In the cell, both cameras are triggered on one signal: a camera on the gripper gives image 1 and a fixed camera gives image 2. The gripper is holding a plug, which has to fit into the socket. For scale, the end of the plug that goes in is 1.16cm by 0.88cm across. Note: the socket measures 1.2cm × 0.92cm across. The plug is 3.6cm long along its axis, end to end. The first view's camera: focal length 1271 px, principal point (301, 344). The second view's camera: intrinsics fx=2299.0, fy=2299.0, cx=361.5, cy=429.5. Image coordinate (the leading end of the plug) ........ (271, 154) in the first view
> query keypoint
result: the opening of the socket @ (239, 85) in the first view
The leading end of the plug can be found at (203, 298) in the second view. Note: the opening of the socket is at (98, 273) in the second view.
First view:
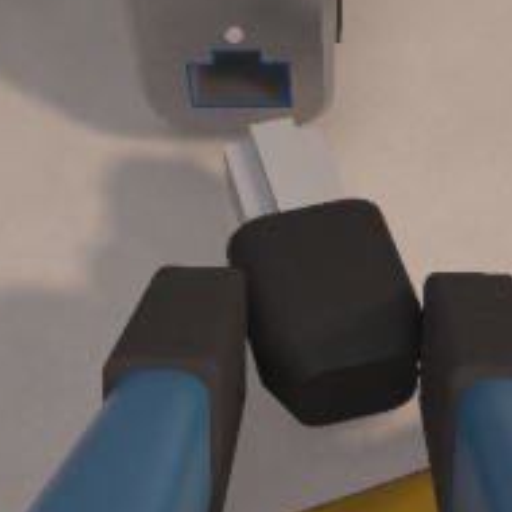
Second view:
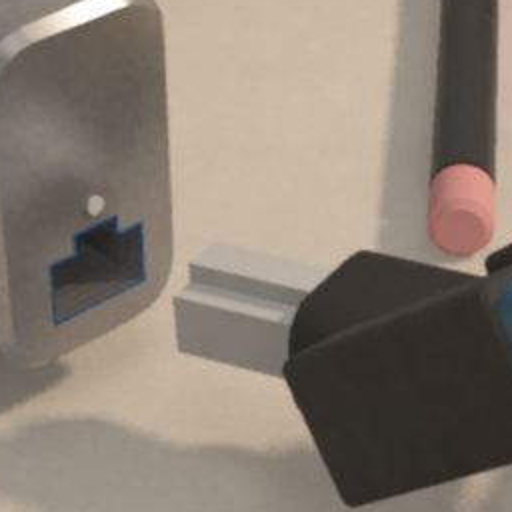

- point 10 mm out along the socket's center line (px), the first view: (234, 146)
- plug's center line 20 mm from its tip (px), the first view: (315, 277)
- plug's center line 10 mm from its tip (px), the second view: (286, 318)
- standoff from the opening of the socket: 11.6 mm
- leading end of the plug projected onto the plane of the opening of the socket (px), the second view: (130, 254)
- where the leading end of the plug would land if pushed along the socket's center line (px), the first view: (275, 83)

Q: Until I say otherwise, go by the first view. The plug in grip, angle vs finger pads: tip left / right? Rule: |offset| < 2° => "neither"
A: left

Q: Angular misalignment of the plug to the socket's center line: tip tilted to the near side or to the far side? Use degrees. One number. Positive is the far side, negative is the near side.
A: 6

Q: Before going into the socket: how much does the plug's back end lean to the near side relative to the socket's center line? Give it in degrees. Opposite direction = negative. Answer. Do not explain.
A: 6

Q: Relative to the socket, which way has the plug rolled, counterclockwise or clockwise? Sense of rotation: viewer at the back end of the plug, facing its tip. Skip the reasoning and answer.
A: clockwise

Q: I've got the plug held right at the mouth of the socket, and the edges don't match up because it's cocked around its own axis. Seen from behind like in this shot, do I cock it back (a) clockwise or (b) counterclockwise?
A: b

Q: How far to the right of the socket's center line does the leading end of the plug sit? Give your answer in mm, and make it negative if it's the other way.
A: 4.4

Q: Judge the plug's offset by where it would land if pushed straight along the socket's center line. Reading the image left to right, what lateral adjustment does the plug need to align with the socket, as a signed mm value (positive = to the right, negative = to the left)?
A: -4.4 mm

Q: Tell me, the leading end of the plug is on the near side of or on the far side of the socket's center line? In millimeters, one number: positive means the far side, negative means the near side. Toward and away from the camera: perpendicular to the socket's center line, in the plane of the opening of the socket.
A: -0.8

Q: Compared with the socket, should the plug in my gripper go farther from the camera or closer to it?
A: It should go farther from the camera.

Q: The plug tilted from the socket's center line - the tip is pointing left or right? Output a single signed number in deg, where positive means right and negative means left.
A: -16

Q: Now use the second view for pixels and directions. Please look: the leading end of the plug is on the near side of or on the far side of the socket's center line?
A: far side

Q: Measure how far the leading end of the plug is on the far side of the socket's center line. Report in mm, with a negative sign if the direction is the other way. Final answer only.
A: 2.9

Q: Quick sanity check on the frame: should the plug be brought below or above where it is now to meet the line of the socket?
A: Below

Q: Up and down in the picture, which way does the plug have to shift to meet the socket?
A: Down
